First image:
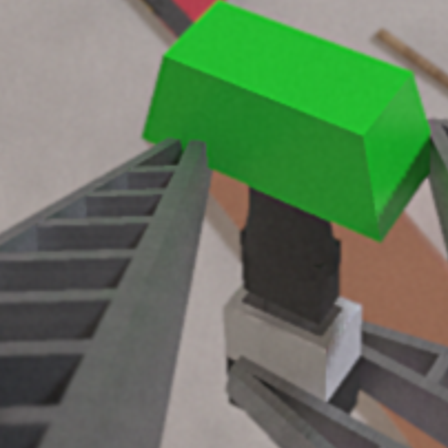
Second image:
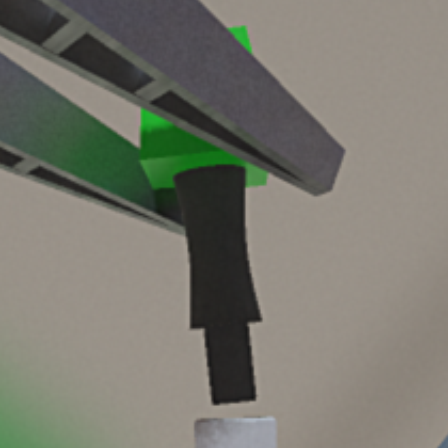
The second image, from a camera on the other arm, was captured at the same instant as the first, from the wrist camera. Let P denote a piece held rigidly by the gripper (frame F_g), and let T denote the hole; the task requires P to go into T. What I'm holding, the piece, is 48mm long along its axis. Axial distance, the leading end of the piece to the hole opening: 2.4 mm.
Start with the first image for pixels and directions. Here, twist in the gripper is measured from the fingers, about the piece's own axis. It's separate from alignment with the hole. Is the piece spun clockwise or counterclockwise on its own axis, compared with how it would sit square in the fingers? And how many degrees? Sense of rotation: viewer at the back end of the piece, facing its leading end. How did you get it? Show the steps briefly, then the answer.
Across its leading end, its midline runs from x=255, y=277 to x=328, y=311
Square in the fingers, that would run from x=248, y=294 to x=333, y=293
So it's rolled about 31° clockwise
Answer: 31 degrees clockwise

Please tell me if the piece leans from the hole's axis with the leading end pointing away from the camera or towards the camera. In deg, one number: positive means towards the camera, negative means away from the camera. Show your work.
Leading end at x=291, y=294
30 mm back along its center line: x=288, y=161
If it were straight, that would be at x=288, y=146
The difference has a component of 13.7 px towards the camera
At about 4.61 px/mm, that's 13.7 / 4.61 = 3.0 mm
Its back end leans asin(3.0 / 30) = 6° that way, so its leading end points away from the camera
Answer: -6
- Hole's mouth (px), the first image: x=291, y=304
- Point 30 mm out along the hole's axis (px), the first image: x=289, y=159
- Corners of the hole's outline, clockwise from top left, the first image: x=263, y=273, x=344, y=307, x=321, y=337, x=240, y=301
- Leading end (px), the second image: x=234, y=401
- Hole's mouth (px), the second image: x=235, y=418
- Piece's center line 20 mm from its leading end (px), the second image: x=219, y=261
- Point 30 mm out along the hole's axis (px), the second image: x=230, y=207
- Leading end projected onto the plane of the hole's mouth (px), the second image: x=234, y=418
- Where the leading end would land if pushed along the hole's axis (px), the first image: x=291, y=304

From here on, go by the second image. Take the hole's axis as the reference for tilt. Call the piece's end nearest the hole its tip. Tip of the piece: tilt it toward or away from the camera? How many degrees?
Toward, 3°

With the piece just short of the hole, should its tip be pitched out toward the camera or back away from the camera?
Out toward the camera
